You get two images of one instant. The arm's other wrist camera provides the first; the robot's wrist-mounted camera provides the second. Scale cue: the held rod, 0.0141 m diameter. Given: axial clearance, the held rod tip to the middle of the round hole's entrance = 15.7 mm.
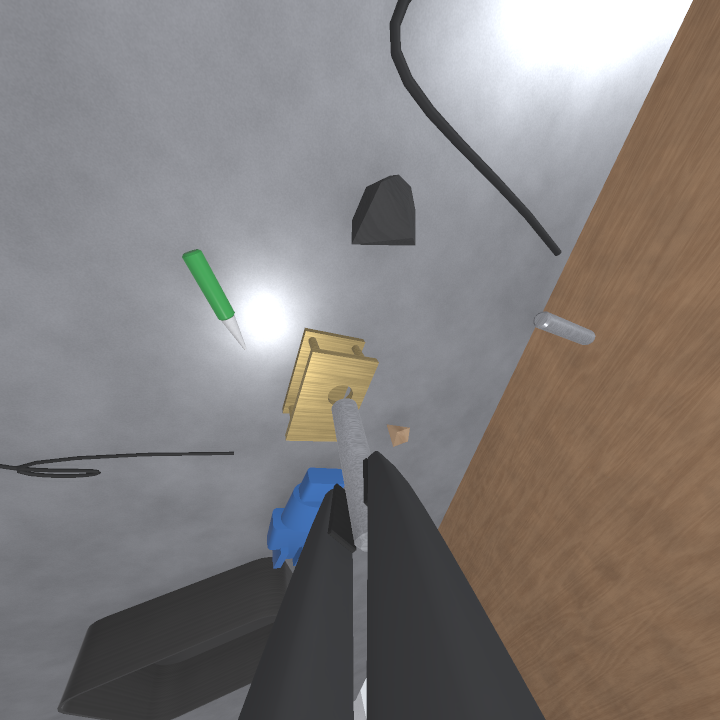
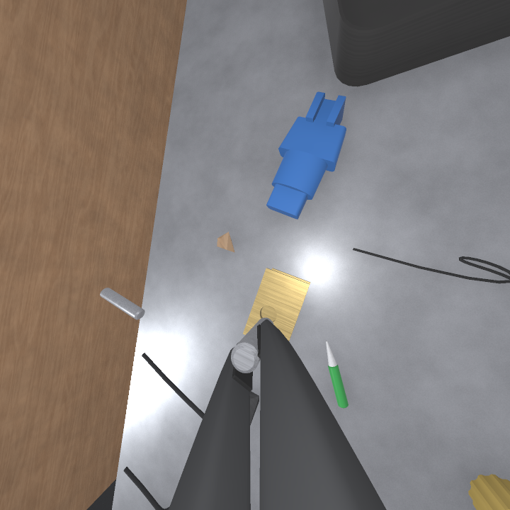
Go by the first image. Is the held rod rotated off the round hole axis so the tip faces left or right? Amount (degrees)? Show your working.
Tip at (343, 405)
30 mm back along its center line: (354, 450)
If it were straight, that would be at (360, 447)
The difference has a component of 7.1 px left
At about 2.18 px/mm, that's 7.1 / 2.18 = 3.3 mm
Its back end leans asin(3.3 / 30) = 6° that way, so its tip points right
Answer: right, 6°

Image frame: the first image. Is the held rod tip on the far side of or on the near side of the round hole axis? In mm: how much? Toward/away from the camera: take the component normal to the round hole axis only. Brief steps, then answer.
The first image: tip at (343, 405), round hole at (340, 395)
The second image: tip at (265, 326), round hole at (268, 314)
Let g be the gap along the axis, d the offset away from the first image's camera, and s the offset to the right in the first image
s ≈ -0.2 mm
In the first image it looks 5.7 mm out along the axis: 0.66 g + 0.75 d = 5.7
In the second image it looks 5.5 mm across the axis (down is positive): -0.87 d - 0.48 s = 5.5
Solving: g = 15.7 mm, d = -6.2 mm
Answer: near side, 6.2 mm
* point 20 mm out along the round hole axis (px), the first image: (349, 418)
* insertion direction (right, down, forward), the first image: [-0.30, -0.51, 0.81]
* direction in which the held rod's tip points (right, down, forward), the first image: [-0.20, -0.57, 0.80]
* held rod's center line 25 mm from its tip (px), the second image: (260, 334)
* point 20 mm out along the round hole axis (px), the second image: (262, 319)
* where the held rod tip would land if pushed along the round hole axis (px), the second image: (270, 321)
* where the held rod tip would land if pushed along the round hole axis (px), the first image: (337, 388)
